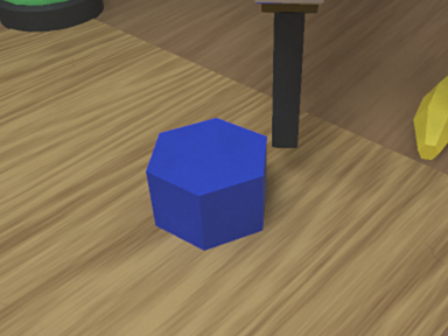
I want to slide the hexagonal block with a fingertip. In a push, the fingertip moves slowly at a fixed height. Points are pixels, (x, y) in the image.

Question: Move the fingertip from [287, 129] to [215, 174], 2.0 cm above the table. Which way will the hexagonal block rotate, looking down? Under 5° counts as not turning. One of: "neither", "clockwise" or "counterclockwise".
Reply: neither

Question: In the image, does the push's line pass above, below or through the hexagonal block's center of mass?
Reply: Through it

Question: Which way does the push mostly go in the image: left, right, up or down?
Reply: left
